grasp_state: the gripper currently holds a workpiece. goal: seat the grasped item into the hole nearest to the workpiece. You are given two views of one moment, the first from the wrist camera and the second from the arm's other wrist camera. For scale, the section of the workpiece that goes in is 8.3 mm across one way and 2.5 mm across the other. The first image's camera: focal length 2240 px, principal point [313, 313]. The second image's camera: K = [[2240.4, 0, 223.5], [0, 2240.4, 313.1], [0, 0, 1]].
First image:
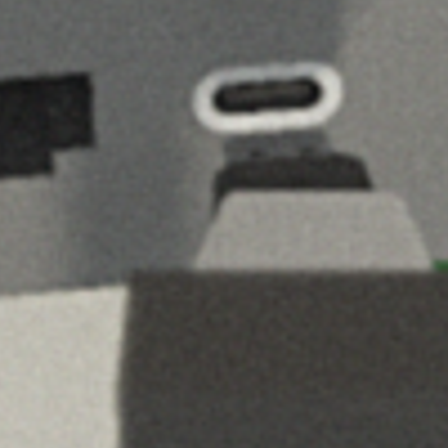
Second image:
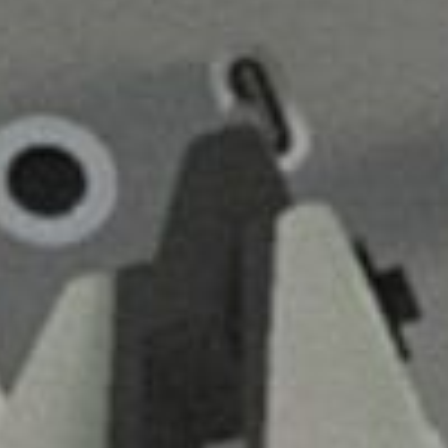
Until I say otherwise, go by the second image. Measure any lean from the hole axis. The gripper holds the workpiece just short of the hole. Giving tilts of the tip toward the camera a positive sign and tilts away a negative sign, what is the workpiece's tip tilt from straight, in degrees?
+2°
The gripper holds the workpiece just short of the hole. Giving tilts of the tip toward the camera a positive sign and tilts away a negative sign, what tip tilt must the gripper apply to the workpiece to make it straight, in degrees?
-2°
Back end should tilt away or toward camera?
toward
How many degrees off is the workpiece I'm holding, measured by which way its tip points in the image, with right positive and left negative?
3°
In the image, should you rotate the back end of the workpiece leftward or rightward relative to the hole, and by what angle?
Rightward, 3°
